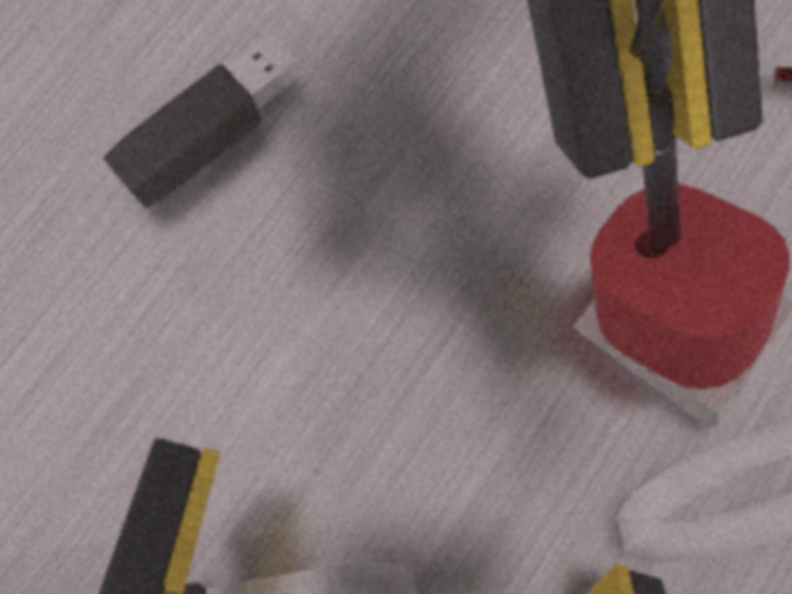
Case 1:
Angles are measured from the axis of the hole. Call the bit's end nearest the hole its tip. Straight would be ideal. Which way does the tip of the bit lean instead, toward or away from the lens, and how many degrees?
Away from the lens, 4°
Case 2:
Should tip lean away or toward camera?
toward
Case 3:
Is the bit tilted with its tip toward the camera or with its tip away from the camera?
It's tilted 4° with its tip away from the camera.
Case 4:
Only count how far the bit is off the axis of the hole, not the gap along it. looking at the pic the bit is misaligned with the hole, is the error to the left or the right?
to the right
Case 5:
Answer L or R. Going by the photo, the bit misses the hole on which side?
R
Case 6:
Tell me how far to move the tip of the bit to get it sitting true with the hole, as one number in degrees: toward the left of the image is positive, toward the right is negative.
3°
